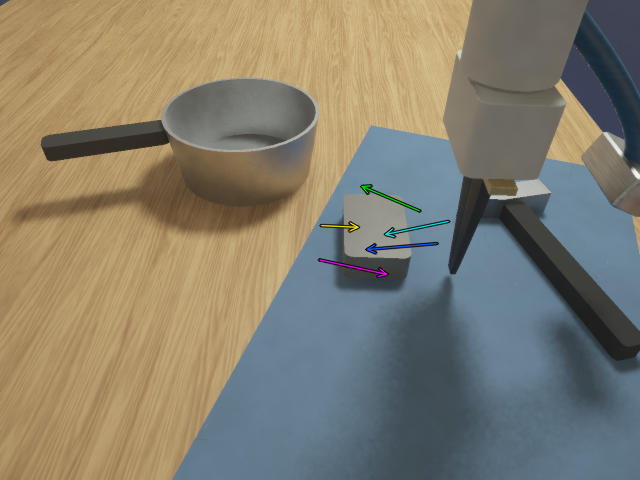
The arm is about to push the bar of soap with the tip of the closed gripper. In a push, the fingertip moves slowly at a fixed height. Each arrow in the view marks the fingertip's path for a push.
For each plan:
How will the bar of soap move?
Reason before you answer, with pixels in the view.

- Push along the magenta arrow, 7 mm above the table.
Center of mass: [374, 234]
Path: [319, 259] to [386, 274]
Looking along the push, its line passes 38 mm right of the center of mass.
Pushing on the right turns it counterclockwise.
Answer: It slides, and turns counterclockwise by about 35° (seen from above).
